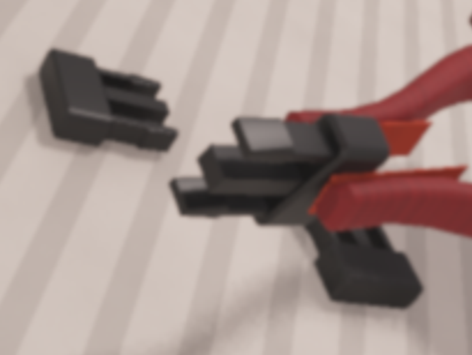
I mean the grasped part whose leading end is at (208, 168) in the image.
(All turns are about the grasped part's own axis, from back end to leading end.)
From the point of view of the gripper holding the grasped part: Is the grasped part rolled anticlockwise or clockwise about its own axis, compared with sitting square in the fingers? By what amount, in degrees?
anticlockwise, 11.7 degrees
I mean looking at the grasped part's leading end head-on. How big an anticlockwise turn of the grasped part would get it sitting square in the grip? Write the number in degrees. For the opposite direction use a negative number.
11.7
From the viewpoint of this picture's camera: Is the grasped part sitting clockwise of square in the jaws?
yes
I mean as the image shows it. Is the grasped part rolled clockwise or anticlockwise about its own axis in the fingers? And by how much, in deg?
clockwise, 11.7 degrees
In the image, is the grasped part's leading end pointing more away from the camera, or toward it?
toward
